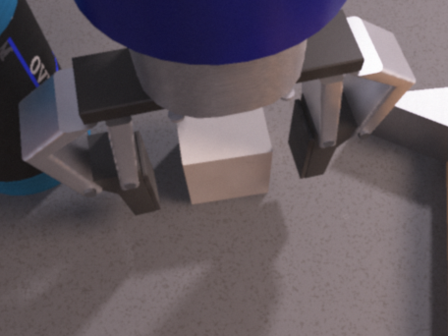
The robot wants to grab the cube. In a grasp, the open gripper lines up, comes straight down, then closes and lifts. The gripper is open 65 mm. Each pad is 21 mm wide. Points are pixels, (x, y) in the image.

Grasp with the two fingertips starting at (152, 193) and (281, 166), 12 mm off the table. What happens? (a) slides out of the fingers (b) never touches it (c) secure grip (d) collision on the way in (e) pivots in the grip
c
